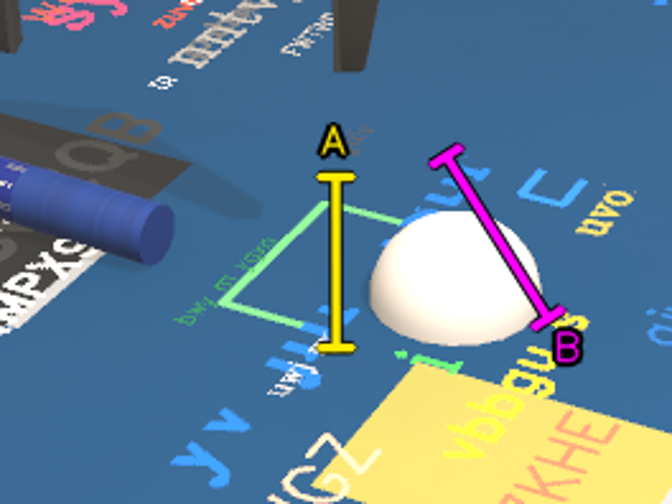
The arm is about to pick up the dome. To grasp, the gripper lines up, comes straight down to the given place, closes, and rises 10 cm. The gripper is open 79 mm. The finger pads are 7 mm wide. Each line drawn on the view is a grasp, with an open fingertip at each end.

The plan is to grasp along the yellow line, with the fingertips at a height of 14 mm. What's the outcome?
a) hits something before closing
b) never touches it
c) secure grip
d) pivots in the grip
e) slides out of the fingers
b
